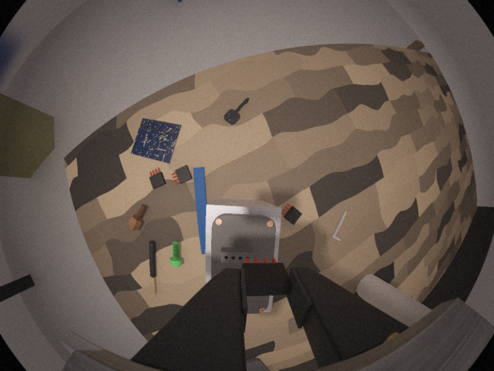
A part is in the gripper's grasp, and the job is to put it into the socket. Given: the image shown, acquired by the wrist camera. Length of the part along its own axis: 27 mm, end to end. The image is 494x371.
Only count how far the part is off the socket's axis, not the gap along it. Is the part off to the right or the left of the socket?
It's off to the right.

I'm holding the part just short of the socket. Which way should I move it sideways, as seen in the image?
Left.

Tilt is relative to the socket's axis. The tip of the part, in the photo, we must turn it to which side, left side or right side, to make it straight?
left

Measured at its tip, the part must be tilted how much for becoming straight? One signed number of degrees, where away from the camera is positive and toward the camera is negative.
+11°

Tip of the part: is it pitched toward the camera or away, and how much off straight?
Toward, 11°

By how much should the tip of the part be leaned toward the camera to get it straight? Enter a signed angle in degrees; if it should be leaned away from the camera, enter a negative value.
-11°

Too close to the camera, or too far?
Too close.

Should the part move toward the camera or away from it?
away

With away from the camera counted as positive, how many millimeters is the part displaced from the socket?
-7 mm
